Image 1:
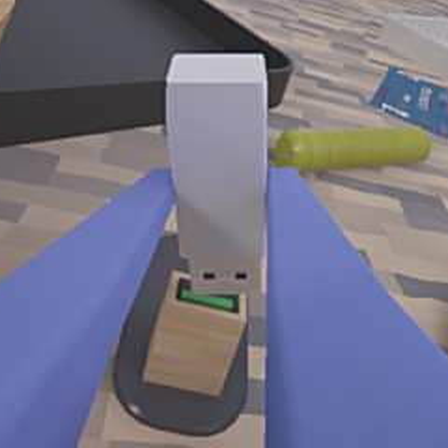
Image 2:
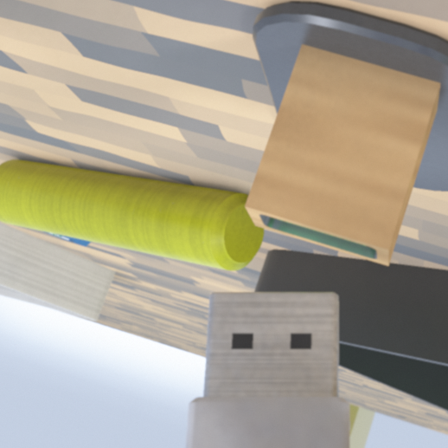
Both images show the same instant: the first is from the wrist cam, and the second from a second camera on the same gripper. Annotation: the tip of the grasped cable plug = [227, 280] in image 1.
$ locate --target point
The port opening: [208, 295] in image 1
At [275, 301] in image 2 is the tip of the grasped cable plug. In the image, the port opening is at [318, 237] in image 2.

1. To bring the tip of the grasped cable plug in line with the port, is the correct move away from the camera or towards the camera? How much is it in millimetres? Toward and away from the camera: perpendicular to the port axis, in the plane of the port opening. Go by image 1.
Away, 4.6 mm

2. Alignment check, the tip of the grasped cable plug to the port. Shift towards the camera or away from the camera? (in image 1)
Away

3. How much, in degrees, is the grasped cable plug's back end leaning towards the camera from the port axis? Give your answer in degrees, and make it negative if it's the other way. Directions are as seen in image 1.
15

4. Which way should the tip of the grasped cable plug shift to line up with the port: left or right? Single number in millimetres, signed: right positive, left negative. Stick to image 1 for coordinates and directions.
-2.6

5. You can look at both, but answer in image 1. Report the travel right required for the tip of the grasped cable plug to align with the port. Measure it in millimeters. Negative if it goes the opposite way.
-2.6
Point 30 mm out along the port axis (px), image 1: [250, 173]
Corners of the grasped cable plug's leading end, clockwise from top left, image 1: [194, 267], [261, 267], [261, 295], [190, 295]
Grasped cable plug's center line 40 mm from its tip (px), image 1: [219, 116]
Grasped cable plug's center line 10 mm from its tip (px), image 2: [272, 393]
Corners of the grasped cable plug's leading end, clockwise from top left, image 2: [208, 290], [338, 290], [339, 310], [215, 310]
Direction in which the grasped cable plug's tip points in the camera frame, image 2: [0.00, -0.90, 0.44]
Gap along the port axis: 9.0 mm
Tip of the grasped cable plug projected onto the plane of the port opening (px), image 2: [301, 222]
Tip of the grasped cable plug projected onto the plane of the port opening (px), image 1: [214, 316]
